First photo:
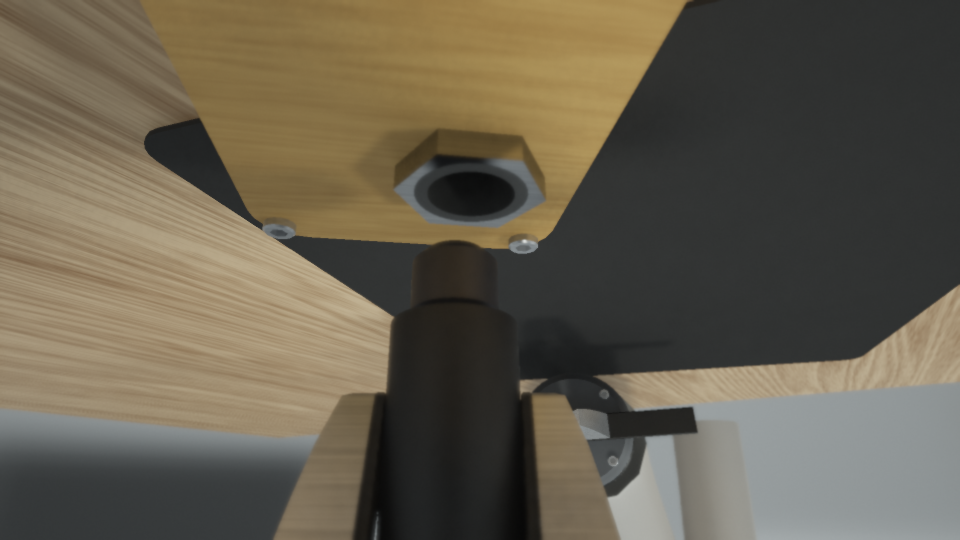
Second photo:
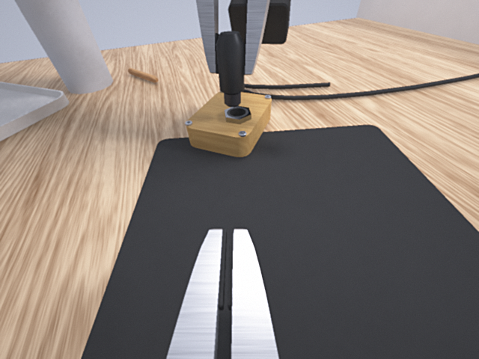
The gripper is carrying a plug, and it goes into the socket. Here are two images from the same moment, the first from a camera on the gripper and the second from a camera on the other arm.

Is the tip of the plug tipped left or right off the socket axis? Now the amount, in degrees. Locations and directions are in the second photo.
left, 2°
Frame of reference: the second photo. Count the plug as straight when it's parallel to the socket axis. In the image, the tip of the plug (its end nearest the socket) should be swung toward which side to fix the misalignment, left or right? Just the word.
right
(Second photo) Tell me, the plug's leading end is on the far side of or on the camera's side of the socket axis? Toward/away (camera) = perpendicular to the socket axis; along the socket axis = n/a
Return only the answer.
camera's side
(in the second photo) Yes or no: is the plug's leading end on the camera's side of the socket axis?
yes
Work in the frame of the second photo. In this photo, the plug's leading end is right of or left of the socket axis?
left
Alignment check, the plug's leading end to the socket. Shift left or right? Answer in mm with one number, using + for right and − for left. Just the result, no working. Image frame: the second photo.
+4.1
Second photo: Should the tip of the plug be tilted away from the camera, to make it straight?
Yes
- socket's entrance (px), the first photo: [471, 195]
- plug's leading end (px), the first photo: [455, 254]
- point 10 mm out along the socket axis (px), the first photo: [470, 245]
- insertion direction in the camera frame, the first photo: [0.00, -0.92, 0.39]
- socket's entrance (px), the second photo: [237, 112]
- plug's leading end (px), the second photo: [232, 104]
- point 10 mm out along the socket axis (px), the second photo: [237, 102]
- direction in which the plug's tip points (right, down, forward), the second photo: [0.02, 0.74, 0.68]
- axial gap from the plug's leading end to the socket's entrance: 9.5 mm
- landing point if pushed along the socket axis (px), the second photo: [233, 114]
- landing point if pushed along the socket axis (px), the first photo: [456, 208]
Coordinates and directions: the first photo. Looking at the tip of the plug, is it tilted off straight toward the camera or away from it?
Away
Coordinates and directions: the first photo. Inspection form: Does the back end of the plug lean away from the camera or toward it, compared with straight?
The back end leans 3° toward the camera.
